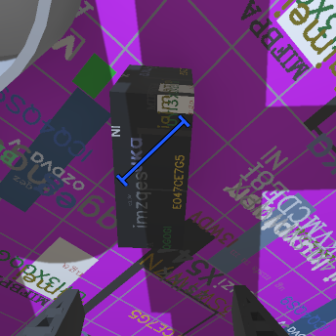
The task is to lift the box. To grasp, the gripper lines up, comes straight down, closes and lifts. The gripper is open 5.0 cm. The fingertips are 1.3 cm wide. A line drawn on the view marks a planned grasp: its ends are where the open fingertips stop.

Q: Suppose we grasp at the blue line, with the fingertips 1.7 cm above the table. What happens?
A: A finger hits the box on the way in.
